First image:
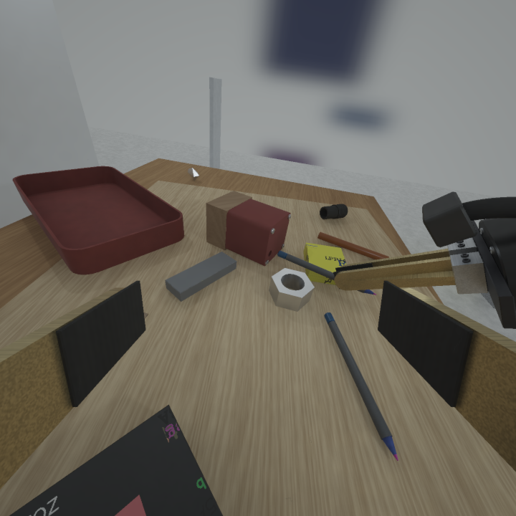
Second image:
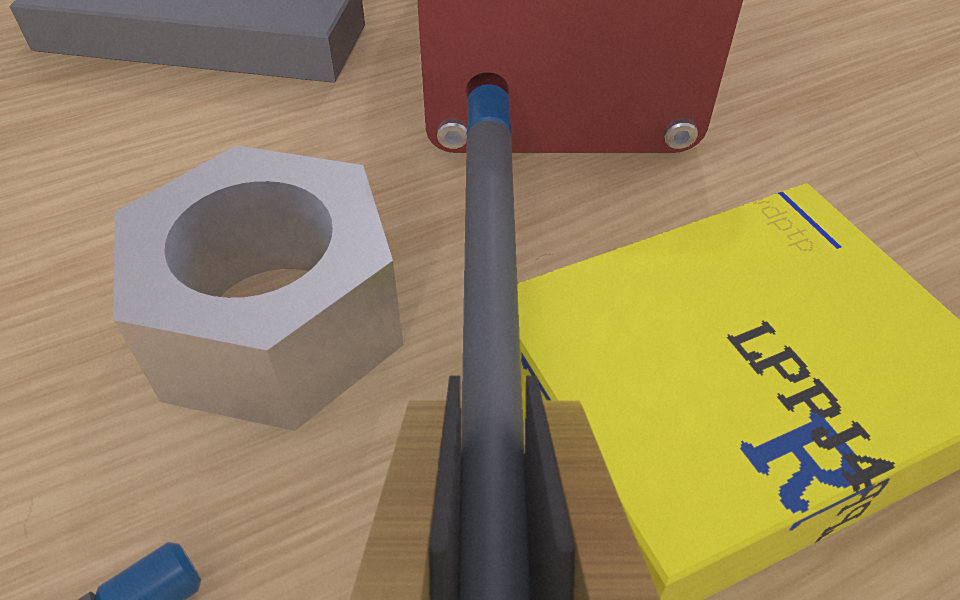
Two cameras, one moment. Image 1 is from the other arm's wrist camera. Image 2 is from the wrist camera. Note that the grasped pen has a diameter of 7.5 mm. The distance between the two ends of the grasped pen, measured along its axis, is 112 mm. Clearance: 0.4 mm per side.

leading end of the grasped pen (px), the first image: (278, 253)
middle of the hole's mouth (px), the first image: (270, 253)
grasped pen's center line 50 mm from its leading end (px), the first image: (318, 270)
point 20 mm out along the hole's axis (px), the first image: (284, 259)
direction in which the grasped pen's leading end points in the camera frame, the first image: [-0.86, -0.39, 0.34]
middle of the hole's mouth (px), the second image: (487, 91)
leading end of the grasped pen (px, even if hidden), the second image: (488, 99)
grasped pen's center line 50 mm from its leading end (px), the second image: (491, 318)
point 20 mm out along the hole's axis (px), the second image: (488, 158)
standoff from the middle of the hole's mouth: 10 mm
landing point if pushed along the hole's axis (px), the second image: (488, 66)
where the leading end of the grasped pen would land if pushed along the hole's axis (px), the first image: (270, 249)
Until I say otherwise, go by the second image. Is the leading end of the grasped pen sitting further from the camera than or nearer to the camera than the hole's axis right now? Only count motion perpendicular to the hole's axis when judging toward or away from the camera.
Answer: nearer
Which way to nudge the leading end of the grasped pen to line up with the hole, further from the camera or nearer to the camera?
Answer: further
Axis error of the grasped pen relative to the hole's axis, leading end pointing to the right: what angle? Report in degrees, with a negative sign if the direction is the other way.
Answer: 0.0
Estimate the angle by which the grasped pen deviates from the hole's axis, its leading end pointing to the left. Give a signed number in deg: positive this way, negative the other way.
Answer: 0.0
